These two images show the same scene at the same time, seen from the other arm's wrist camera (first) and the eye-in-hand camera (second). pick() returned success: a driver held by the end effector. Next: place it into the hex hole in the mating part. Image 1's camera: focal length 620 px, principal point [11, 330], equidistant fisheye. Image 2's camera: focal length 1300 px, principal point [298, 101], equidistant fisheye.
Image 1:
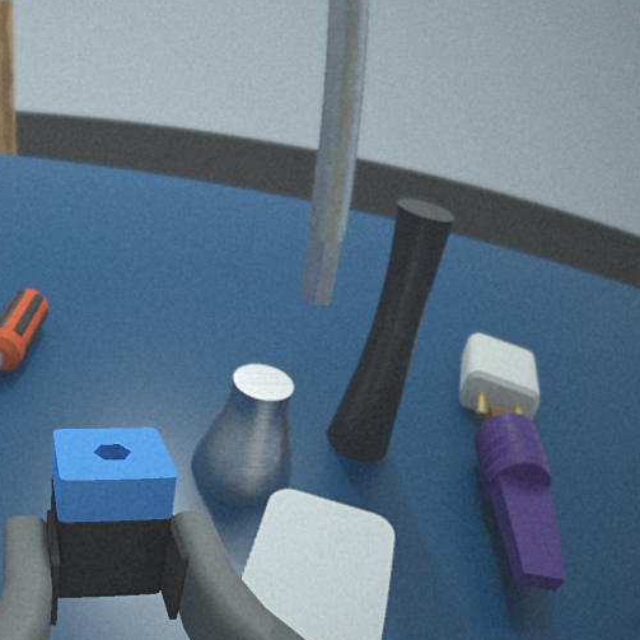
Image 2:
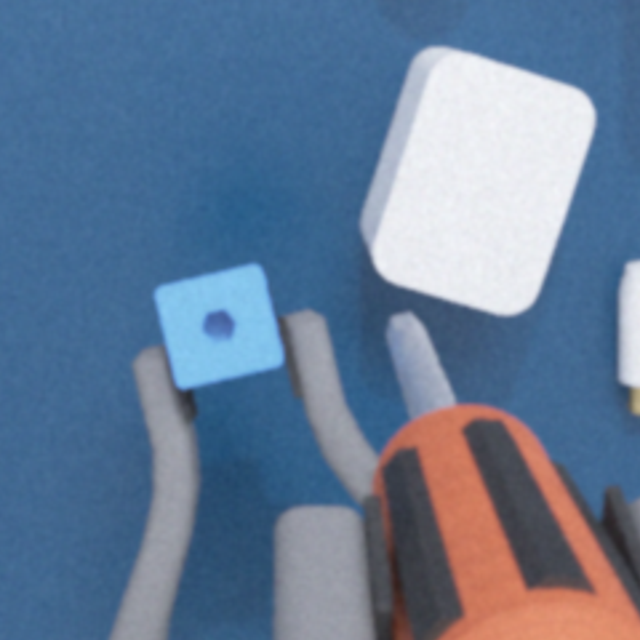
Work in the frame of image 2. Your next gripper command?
Tilt the driver's rear end 12 degrees up in the image, pivoting on its leading end. Shift the driver 29 mm left. Then guide it straight in.
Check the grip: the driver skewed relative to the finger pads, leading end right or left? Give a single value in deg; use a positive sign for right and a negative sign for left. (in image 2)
0
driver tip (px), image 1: [314, 298]
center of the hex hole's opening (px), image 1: [112, 452]
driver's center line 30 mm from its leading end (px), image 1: [343, 96]
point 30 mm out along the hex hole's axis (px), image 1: [123, 270]
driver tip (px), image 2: [404, 329]
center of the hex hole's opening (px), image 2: [218, 326]
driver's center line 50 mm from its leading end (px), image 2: [440, 431]
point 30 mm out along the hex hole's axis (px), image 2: [204, 330]
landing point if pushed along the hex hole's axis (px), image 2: [392, 326]
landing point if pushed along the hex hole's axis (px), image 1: [288, 464]
